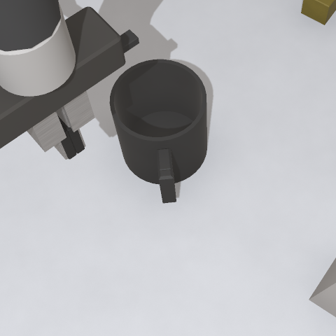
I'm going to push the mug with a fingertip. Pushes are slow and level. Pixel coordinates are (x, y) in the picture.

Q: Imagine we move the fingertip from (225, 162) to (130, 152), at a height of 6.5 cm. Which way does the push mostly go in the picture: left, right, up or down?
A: left

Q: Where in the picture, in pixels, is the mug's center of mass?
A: (162, 133)

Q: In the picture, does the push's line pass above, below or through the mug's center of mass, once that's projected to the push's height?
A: Below it

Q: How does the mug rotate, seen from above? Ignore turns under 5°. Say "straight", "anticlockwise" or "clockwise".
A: clockwise
